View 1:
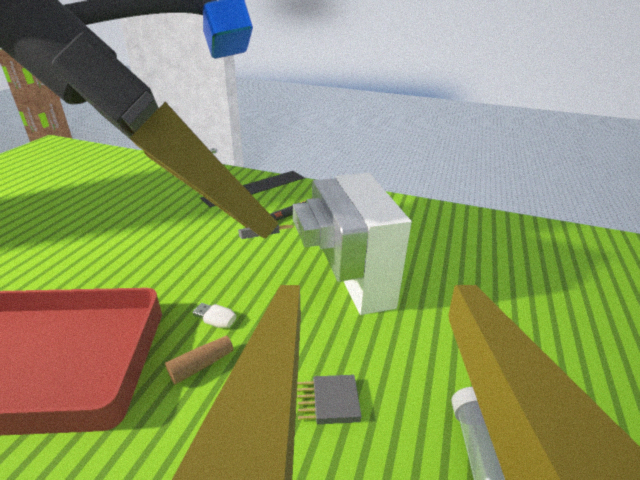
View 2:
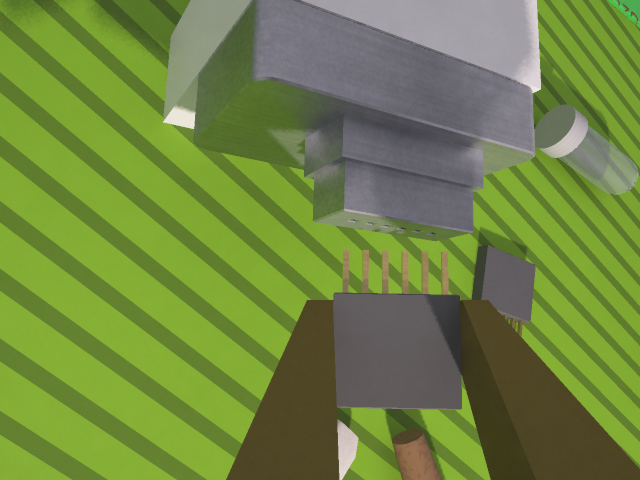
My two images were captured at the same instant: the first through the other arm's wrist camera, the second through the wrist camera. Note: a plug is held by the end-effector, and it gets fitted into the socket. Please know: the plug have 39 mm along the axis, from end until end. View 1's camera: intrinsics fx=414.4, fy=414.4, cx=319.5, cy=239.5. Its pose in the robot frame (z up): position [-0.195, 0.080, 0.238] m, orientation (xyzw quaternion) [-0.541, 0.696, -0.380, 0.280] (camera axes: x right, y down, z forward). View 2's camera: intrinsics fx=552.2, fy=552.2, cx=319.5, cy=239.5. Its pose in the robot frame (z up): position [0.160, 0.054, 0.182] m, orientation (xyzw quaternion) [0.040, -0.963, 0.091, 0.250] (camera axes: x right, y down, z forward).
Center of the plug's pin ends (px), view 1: (290, 225)
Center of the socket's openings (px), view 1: (298, 225)
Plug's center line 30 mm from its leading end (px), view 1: (251, 232)
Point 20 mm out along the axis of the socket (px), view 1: (272, 228)
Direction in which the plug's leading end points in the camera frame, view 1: [0.96, -0.17, 0.24]
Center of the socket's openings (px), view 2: (394, 227)
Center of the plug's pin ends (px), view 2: (395, 250)
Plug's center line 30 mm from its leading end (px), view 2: (395, 369)
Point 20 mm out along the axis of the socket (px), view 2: (394, 304)
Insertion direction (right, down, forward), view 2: [0.03, -0.98, 0.19]
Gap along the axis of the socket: 6.2 mm
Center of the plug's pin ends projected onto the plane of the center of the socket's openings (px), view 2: (395, 227)
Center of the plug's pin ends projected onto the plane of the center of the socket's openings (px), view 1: (298, 225)
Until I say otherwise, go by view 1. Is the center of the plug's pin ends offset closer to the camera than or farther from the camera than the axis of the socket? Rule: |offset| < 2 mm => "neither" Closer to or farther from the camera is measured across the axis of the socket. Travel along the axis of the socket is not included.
neither
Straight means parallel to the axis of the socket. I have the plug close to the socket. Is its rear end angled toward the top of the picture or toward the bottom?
Bottom
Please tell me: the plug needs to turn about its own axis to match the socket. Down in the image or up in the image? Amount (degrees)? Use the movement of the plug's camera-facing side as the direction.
Down, 29 deg
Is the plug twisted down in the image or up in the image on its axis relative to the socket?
Up
